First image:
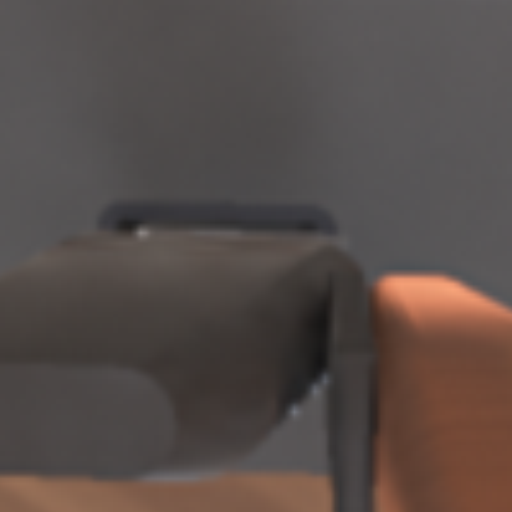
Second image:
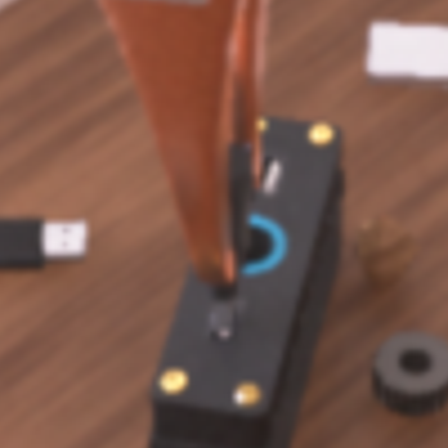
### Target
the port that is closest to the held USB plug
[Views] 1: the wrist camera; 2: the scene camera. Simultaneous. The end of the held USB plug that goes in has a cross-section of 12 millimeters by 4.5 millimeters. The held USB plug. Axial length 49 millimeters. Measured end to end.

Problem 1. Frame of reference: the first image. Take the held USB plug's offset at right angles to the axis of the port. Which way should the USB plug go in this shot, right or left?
It should go left.
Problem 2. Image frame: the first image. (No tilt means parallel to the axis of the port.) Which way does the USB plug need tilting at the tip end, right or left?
Left
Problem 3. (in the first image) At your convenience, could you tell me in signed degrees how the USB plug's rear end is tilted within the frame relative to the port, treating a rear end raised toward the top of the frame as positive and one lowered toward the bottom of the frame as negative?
+3°
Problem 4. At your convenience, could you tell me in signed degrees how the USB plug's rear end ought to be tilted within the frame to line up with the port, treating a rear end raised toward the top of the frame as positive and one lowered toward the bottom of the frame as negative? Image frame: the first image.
-3°
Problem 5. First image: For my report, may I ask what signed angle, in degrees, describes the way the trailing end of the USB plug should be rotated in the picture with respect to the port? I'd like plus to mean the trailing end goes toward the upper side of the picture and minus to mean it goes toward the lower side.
-3°
